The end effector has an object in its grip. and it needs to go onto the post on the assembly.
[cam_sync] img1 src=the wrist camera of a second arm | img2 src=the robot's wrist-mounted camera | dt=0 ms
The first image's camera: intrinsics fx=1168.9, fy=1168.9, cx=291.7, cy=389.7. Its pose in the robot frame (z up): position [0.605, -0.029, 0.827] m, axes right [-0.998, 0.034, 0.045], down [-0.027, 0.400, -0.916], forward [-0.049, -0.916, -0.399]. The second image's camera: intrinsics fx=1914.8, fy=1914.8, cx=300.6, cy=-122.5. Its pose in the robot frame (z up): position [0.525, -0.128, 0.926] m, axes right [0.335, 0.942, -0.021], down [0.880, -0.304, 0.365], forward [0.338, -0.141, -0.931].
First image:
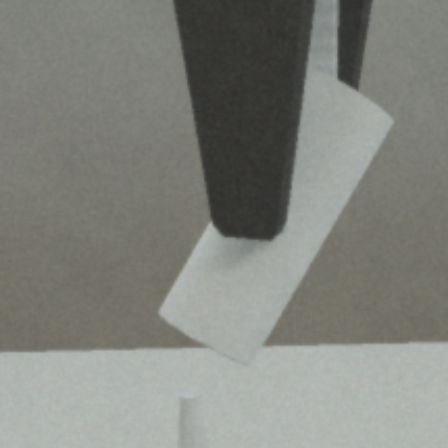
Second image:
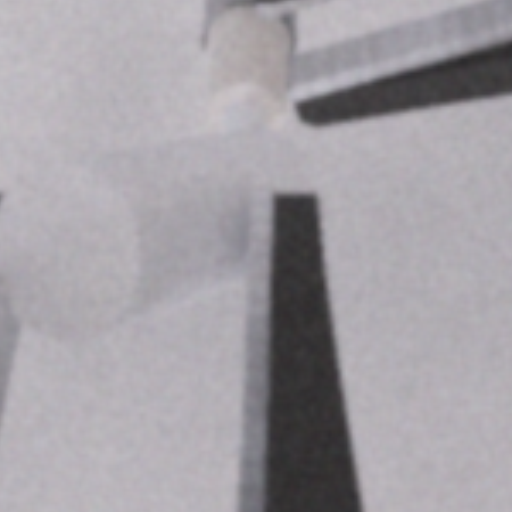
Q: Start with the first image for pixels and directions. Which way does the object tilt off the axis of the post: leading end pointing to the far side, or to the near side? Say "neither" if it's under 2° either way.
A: near side
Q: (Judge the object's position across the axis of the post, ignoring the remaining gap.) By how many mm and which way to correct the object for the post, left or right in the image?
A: 2.0 mm left
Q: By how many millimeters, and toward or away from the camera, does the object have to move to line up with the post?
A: 2.8 mm away from the camera.
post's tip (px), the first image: [190, 393]
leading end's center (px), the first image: [204, 339]
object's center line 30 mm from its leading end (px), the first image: [327, 128]
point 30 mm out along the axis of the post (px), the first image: [181, 164]
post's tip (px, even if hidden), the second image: [241, 175]
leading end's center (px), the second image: [258, 199]
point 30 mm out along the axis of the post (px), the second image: [231, 375]
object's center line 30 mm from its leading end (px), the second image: [94, 243]
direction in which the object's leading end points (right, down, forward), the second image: [0.40, 0.04, 0.91]
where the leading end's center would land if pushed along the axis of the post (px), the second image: [260, 149]
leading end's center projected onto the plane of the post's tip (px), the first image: [206, 402]
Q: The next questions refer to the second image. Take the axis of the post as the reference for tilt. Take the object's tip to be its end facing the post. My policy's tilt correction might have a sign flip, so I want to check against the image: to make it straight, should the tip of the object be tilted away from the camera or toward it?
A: The tip should be tilted toward the camera.
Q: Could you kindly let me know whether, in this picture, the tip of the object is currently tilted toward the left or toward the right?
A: The tip is tilted toward the right.
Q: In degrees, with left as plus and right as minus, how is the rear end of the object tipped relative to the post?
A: +25°
